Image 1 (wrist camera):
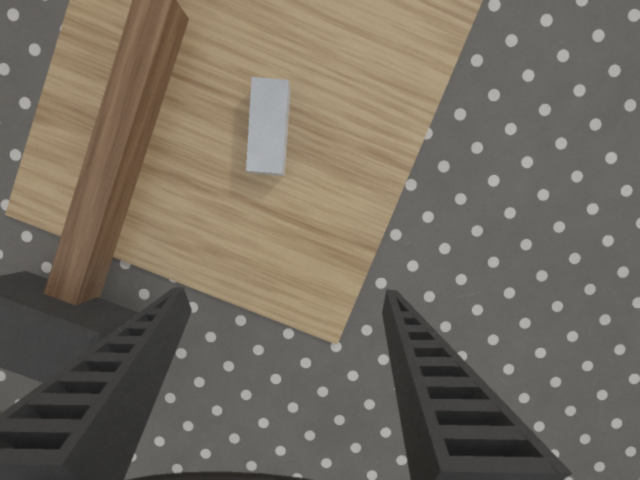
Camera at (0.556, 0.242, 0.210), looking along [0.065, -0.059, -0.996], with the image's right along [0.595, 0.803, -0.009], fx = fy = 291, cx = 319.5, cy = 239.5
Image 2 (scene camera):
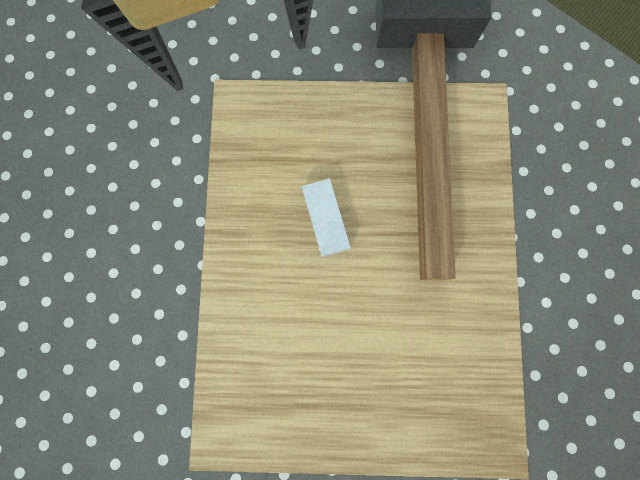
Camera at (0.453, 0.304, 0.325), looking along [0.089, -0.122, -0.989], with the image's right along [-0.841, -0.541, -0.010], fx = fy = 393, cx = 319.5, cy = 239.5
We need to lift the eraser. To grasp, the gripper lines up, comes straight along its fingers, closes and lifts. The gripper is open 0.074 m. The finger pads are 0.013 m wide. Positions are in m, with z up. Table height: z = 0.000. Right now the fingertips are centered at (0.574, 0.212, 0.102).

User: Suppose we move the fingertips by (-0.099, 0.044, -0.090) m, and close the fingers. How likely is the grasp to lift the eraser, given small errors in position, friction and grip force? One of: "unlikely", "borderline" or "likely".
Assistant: likely

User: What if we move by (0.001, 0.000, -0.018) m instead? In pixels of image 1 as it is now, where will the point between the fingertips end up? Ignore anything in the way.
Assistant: (293, 290)

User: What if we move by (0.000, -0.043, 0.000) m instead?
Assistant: (196, 365)

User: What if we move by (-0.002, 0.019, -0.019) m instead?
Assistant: (322, 259)

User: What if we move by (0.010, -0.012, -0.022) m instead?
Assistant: (283, 319)
